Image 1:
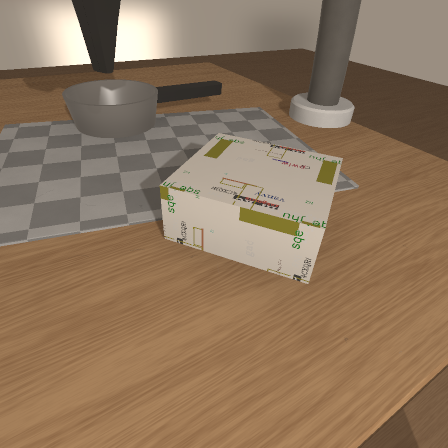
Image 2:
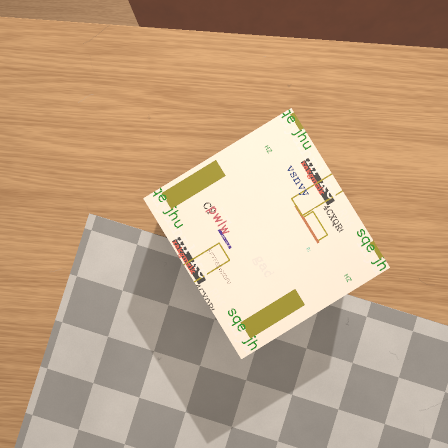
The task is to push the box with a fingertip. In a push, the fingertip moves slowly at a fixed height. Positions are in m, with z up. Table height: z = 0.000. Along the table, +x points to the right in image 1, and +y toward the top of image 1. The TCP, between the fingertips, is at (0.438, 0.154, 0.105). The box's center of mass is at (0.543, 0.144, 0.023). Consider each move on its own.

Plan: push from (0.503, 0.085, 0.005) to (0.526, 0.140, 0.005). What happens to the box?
It slides, and turns clockwise by about 15° (seen from above).

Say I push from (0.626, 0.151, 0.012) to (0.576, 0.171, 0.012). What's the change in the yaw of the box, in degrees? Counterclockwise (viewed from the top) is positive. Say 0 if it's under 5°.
20

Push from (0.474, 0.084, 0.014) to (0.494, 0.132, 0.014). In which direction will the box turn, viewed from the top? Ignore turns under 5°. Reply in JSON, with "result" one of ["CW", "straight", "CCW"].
{"result": "CW"}

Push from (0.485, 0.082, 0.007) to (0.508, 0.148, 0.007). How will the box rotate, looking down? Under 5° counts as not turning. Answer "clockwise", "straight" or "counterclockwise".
clockwise

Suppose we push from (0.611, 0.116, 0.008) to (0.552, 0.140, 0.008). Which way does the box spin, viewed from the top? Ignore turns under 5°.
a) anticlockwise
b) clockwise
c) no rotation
c

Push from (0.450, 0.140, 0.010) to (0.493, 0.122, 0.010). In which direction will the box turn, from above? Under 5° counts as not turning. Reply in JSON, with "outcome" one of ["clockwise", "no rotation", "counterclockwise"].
{"outcome": "counterclockwise"}

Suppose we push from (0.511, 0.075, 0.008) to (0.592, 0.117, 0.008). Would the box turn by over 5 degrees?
Yes

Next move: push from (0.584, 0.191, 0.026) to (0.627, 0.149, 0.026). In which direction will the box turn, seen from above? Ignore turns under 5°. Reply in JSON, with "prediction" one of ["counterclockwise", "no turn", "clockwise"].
{"prediction": "clockwise"}

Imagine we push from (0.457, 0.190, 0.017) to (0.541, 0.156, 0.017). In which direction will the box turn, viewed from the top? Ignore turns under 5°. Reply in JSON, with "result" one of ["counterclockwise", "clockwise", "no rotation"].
{"result": "clockwise"}

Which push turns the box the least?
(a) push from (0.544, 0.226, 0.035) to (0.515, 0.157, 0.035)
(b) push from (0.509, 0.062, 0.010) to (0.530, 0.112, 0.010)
(b)

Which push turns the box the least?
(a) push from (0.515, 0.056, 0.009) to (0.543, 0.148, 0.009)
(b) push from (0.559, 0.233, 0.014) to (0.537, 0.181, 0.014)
(a)
